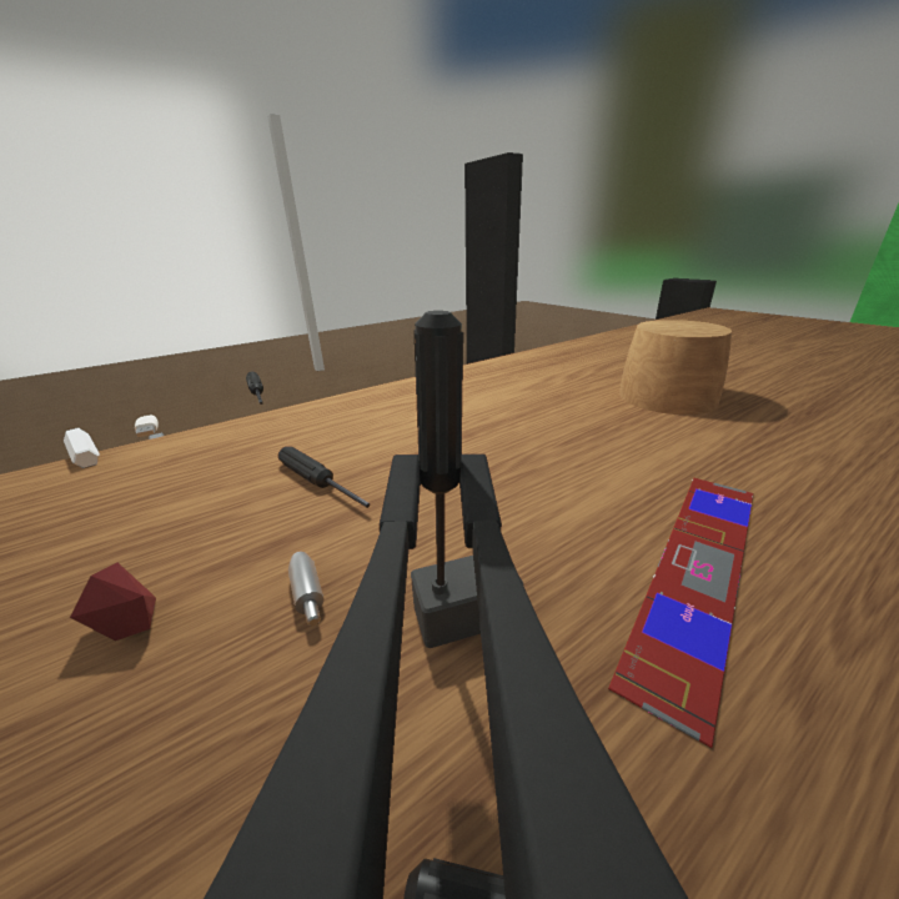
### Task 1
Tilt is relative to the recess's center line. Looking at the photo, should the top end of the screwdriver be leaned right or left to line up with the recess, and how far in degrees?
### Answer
Left, 2°

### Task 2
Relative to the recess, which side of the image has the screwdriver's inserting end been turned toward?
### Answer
Left

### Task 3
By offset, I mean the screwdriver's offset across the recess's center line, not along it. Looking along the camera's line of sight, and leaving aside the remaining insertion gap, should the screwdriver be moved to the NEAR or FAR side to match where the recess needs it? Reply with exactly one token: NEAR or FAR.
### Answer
FAR

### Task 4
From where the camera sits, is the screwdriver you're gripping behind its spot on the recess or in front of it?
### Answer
In front
